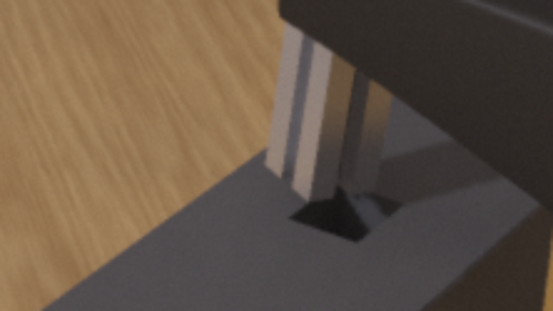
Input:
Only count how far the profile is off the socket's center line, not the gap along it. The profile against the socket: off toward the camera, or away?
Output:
away
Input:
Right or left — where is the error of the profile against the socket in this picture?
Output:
Left
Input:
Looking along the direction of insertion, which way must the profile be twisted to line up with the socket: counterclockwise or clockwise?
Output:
counterclockwise
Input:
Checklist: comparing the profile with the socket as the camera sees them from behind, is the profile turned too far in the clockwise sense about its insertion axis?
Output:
Yes
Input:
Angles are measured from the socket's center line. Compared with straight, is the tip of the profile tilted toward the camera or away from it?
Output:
The tip is tilted 4° toward the camera.
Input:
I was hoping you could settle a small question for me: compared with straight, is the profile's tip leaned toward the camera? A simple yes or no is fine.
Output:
Yes
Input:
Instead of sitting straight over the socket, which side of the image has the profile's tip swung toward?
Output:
Left
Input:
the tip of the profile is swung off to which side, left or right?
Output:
left
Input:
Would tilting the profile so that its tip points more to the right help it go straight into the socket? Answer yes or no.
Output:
yes
